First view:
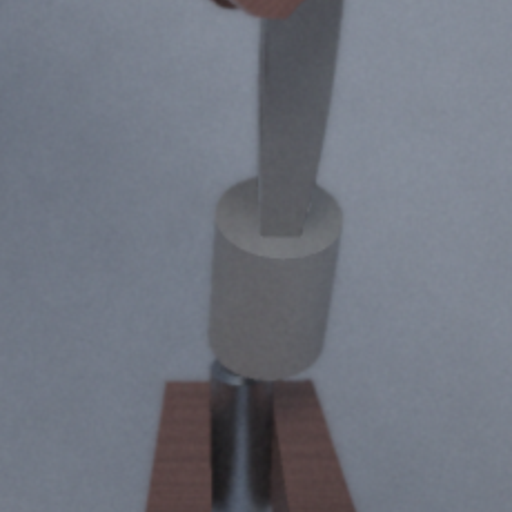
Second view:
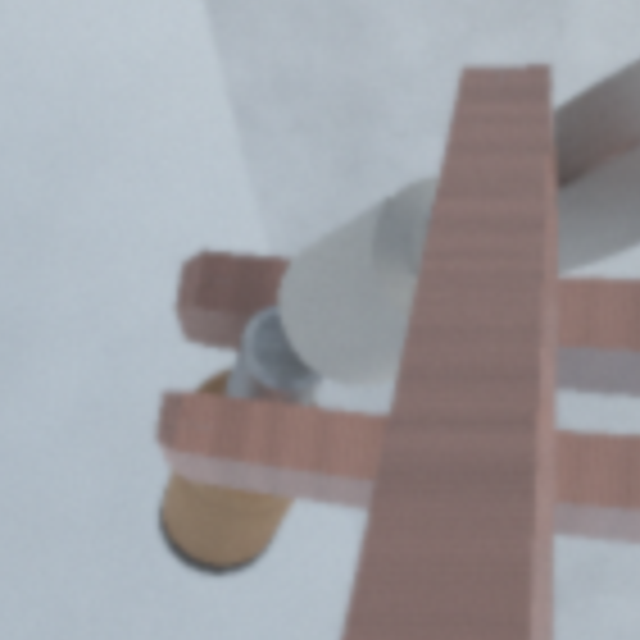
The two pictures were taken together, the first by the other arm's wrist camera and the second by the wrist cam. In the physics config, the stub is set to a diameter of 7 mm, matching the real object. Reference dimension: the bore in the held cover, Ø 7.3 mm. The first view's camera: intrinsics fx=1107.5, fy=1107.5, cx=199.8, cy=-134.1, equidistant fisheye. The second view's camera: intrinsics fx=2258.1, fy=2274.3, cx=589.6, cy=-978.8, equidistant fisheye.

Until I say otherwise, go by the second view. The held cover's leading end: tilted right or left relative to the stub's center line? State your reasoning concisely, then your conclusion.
Leading end at (353, 311)
30 mm back along its center line: (538, 212)
If it were straight, that would be at (405, 204)
The difference has a component of 136.3 px right
At about 15.72 px/mm, that's 136.3 / 15.72 = 8.7 mm
Its back end leans asin(8.7 / 30) = 17° that way, so its leading end points left
Answer: left
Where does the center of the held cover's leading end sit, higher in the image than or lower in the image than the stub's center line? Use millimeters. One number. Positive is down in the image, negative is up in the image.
-1.9
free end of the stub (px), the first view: (242, 362)
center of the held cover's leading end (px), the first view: (265, 338)
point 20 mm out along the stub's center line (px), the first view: (244, 198)
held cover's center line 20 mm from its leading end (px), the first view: (281, 194)
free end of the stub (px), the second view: (288, 345)
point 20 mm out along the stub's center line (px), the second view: (313, 285)
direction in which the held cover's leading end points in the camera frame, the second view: [-0.47, 0.65, 0.59]
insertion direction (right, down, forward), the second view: [-0.20, 0.71, 0.68]
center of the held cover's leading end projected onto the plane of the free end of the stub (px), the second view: (345, 327)
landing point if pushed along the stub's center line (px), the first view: (264, 382)
